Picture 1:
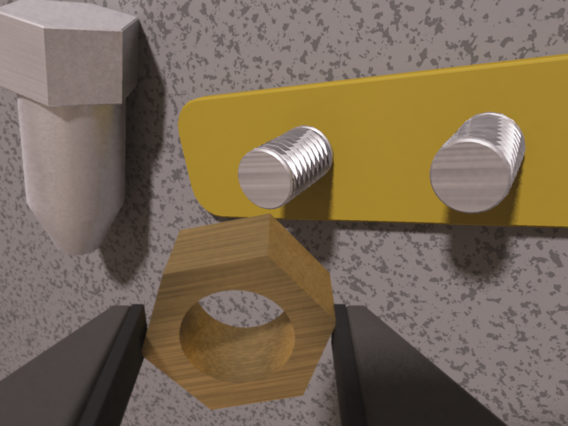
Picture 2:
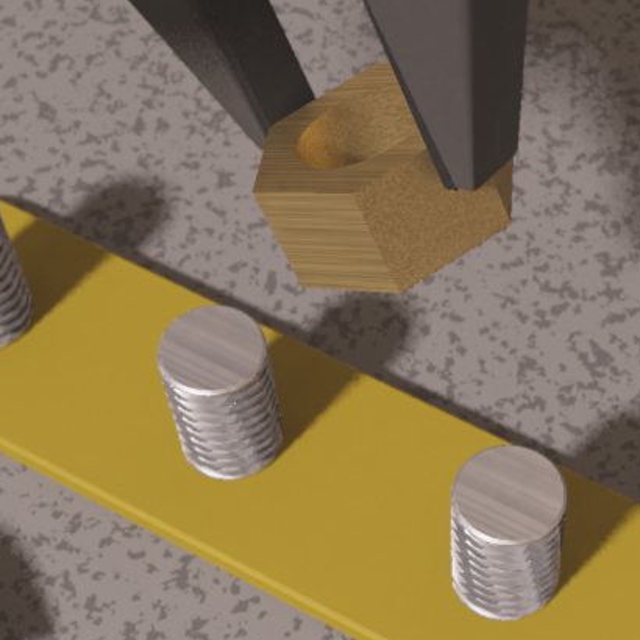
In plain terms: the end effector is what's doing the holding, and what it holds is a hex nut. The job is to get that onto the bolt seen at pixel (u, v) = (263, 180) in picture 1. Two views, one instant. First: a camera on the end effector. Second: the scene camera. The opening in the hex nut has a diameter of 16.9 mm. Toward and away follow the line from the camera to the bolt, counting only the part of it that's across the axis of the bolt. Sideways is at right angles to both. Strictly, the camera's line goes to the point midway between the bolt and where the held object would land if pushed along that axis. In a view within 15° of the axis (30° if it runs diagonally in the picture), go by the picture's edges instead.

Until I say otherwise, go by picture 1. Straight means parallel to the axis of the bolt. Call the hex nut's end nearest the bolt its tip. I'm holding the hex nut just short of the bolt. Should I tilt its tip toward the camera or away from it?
Toward the camera.

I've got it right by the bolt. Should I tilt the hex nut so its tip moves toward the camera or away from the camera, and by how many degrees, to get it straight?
Tip toward the camera, 21.5°

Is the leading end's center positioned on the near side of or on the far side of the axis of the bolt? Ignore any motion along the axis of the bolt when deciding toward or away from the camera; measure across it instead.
near side

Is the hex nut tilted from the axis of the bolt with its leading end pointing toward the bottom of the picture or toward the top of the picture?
up

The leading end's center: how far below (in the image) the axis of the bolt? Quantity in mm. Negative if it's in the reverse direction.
15

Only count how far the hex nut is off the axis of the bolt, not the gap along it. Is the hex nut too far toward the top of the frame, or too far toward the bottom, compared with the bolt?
Too far toward the bottom
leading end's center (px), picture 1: (243, 287)
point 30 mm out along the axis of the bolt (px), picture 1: (185, 228)
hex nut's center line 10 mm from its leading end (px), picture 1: (239, 323)
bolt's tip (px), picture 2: (509, 492)
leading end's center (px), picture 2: (409, 223)
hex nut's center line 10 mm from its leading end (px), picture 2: (376, 151)
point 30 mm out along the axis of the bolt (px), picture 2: (516, 367)
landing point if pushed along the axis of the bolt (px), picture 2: (417, 400)
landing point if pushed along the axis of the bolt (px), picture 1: (335, 206)
